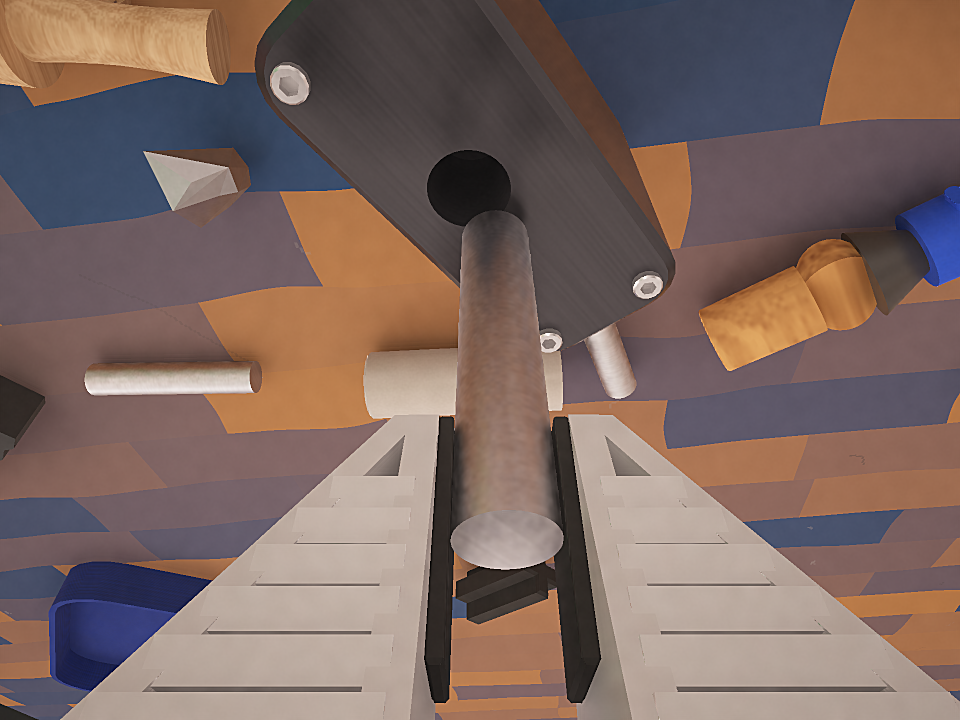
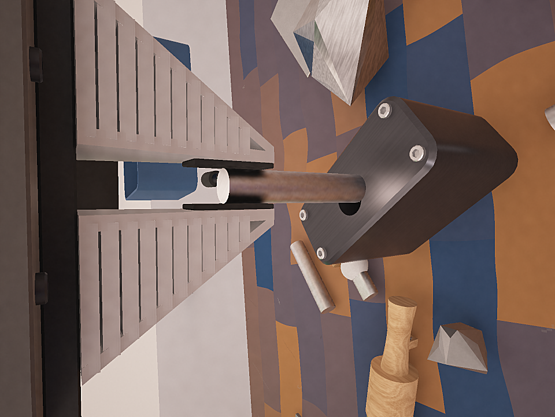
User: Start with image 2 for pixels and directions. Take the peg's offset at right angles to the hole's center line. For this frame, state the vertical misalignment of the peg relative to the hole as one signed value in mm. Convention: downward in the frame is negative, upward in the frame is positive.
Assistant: +4 mm

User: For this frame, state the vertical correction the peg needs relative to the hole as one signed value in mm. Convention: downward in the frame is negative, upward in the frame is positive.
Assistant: -4 mm

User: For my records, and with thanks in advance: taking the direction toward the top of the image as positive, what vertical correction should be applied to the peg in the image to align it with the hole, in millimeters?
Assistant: -4 mm

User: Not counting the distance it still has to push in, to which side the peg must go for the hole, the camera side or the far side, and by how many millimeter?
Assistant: To the far side, 6 mm.

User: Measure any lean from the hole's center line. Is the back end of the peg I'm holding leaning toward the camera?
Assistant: No.

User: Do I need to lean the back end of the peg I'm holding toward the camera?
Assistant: Yes.
